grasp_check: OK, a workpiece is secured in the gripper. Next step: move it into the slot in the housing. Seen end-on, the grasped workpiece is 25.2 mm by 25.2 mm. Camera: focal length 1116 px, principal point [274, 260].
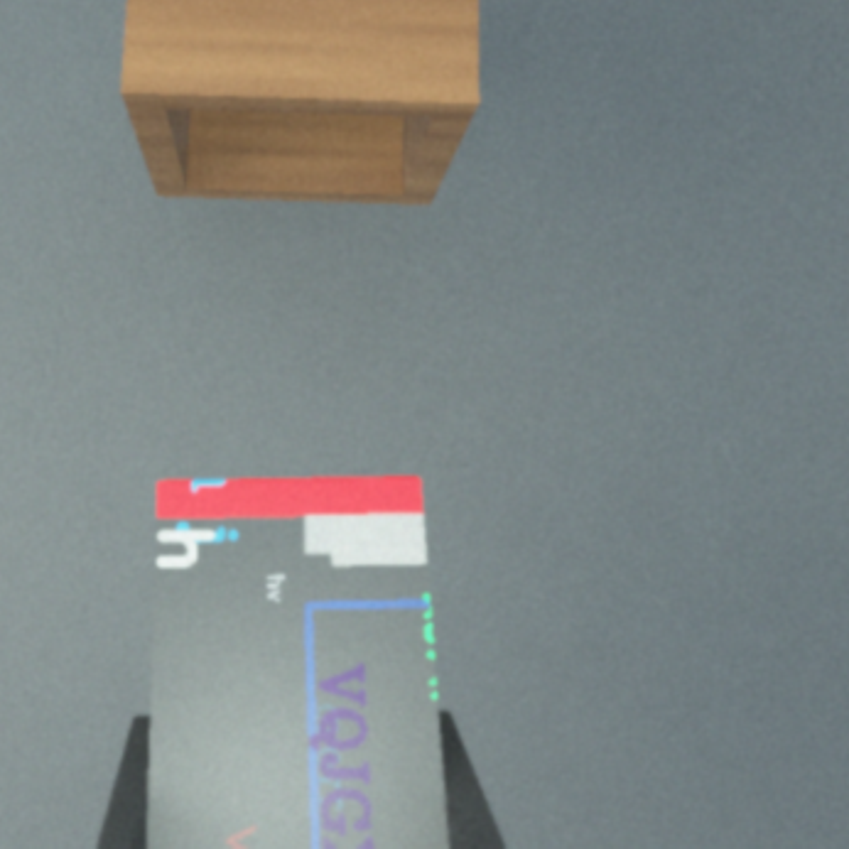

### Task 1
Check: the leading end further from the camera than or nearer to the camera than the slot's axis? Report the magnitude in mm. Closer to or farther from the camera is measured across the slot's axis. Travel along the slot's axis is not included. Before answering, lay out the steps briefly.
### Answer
Leading end at [287, 510], slot at [296, 156]
Gap along the axis ≈ 39.6 mm
Pushed straight in, it lands at [297, 156]
Its miss has a component of 0.2 px further from the camera
Scale that way ≈ 2.84 px/mm
Offset = 0.2 / 2.84 = 0.1 mm
Answer: further, 0.1 mm
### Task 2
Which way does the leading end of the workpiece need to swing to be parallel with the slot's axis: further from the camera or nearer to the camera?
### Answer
nearer
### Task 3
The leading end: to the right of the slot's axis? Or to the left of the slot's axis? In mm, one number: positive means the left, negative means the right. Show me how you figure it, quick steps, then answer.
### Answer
Leading end at [287, 510], slot at [296, 156]
Gap along the axis ≈ 39.6 mm
Pushed straight in, it lands at [297, 156]
Its miss has a component of 1.4 px to the right
Scale that way ≈ 8.72 px/mm
Offset = 1.4 / 8.72 = 0.2 mm
Answer: -0.2
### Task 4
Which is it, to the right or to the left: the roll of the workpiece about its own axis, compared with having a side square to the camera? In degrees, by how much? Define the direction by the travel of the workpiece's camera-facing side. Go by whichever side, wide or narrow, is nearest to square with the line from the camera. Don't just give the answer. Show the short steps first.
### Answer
Across its leading end, its midline runs from [168, 512] to [405, 508]
Square to the camera, that would run from [168, 512] to [406, 507]
So it's rolled about 1° to the right
Answer: right, 1°
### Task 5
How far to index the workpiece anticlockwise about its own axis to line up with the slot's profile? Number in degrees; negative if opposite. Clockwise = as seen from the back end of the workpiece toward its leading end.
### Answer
0
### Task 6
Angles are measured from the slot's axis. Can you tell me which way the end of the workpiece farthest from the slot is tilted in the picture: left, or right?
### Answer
Right
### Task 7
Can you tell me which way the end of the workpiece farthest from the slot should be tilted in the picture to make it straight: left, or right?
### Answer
Left
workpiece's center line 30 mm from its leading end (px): [294, 826]
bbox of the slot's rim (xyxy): [165, 108, 432, 195]
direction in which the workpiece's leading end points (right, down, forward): [-0.02, -0.89, 0.45]
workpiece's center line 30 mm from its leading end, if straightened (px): [278, 817]
